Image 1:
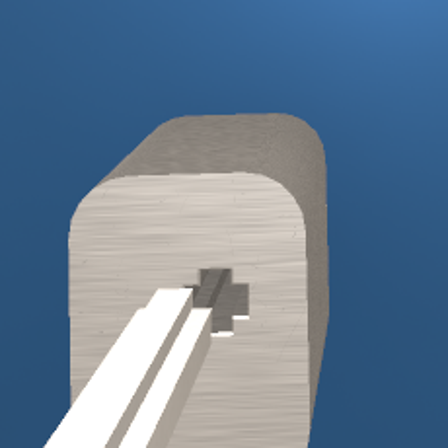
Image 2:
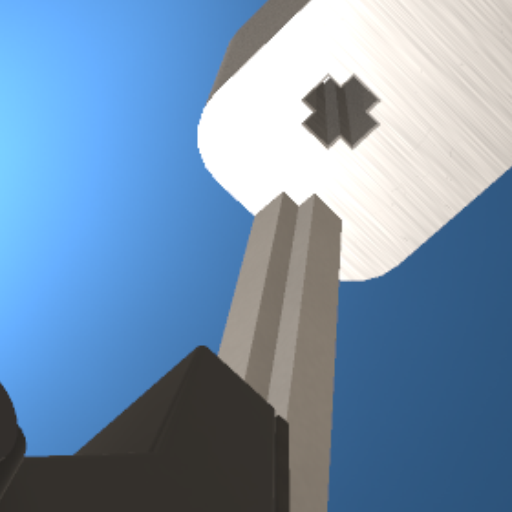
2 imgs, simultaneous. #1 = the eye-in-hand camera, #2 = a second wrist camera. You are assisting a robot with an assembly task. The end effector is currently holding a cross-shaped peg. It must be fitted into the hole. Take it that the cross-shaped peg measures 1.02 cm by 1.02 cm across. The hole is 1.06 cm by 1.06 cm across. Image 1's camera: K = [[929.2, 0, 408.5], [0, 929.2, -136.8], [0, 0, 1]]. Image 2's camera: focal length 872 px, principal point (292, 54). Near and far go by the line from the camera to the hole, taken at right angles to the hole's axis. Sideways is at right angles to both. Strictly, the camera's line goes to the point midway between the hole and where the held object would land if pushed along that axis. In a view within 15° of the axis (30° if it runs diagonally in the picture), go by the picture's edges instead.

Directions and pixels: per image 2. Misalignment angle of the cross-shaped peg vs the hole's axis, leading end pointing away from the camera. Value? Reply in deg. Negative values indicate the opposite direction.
-1

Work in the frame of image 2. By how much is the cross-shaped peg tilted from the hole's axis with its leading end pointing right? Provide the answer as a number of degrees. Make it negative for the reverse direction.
3

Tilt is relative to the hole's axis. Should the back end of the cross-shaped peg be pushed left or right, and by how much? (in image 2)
Right, 3°

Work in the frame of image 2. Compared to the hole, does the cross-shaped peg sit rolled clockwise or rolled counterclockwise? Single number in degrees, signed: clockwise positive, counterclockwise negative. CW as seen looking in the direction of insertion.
2

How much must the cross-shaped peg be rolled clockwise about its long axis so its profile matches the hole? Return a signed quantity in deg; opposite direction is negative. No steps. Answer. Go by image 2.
-2

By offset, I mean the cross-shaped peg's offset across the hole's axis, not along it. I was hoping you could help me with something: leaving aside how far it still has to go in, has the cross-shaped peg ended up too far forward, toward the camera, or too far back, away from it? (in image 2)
back

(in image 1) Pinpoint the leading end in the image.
(174, 326)

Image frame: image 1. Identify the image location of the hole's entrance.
(215, 302)

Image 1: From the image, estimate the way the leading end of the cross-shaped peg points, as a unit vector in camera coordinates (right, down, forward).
[-0.03, 0.10, 0.99]

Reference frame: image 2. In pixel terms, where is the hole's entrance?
(340, 112)

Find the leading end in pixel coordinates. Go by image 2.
(297, 231)

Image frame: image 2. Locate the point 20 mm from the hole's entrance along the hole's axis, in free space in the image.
(346, 159)

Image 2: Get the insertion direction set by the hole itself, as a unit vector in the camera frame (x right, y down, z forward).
[0.02, -0.25, 0.97]

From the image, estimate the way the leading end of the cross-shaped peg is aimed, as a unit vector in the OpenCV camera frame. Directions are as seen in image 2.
[0.08, -0.27, 0.96]

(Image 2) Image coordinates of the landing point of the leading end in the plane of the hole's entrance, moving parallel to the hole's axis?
(300, 149)

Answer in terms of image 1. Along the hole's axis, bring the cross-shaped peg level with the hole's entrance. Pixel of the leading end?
(214, 249)
